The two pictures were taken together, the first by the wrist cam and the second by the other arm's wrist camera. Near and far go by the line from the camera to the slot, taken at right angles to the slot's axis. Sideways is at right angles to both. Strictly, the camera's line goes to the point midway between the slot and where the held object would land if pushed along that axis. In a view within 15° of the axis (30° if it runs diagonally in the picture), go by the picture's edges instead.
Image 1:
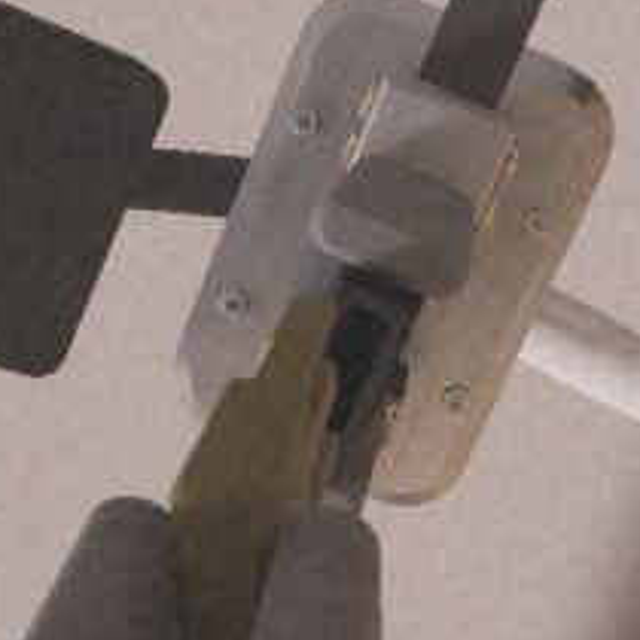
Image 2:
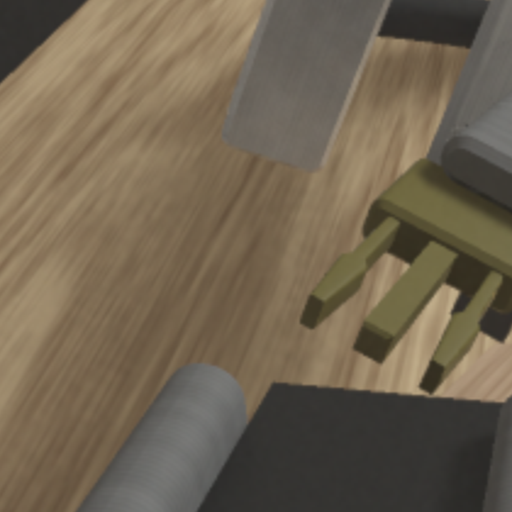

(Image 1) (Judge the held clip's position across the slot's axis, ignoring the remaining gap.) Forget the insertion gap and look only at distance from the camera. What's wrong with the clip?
Too close to the camera.

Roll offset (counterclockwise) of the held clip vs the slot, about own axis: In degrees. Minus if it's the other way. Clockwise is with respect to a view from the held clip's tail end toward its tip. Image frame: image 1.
22

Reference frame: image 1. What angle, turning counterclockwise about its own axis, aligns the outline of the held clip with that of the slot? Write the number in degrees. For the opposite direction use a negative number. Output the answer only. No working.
-22

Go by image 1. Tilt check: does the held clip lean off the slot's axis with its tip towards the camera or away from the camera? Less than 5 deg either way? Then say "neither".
towards

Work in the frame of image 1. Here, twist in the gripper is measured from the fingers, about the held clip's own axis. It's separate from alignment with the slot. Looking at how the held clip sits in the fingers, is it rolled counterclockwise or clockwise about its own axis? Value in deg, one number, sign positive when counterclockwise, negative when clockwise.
0
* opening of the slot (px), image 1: [337, 389]
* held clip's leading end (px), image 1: [316, 373]
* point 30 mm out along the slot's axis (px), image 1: [294, 493]
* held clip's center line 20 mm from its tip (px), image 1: [279, 471]
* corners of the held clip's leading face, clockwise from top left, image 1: [292, 296], [335, 298], [338, 446], [297, 444]
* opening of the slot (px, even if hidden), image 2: [390, 426]
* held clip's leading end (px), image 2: [371, 344]
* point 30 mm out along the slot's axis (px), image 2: [443, 286]
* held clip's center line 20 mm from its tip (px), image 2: [431, 269]
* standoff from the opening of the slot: 10.8 mm
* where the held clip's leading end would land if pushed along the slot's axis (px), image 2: [345, 400]
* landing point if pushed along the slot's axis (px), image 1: [330, 344]

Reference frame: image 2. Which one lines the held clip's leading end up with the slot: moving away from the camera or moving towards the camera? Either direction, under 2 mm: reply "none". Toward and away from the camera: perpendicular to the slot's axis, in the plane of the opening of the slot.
none

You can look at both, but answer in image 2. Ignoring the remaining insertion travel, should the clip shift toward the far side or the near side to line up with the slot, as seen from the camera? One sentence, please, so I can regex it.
It should shift toward the far side.
